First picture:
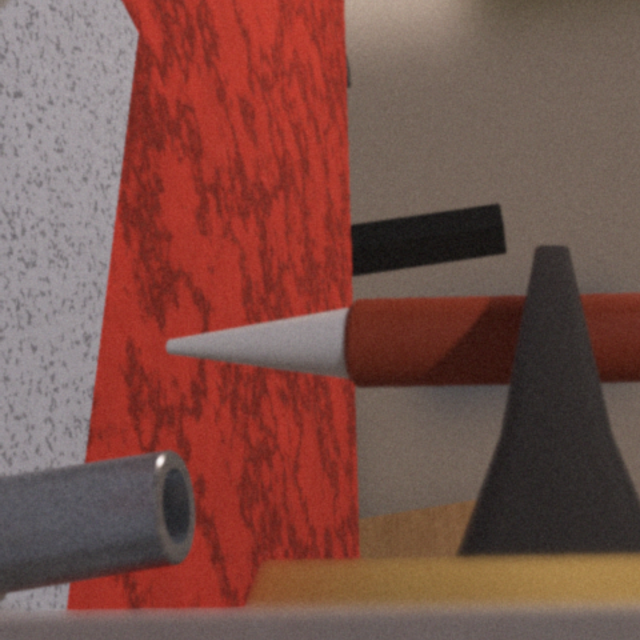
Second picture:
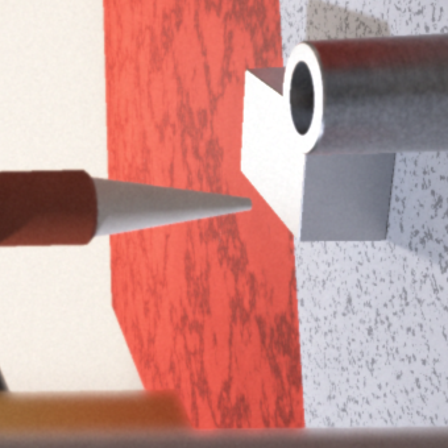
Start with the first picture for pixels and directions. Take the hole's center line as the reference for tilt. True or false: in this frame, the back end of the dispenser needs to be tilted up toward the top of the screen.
True
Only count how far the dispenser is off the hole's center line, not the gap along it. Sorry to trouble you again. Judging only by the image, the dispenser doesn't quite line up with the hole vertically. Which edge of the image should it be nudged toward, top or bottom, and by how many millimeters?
Bottom, 23 mm
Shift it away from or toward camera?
Away
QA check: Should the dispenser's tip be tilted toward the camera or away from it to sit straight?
The tip should be tilted 4° toward the camera.
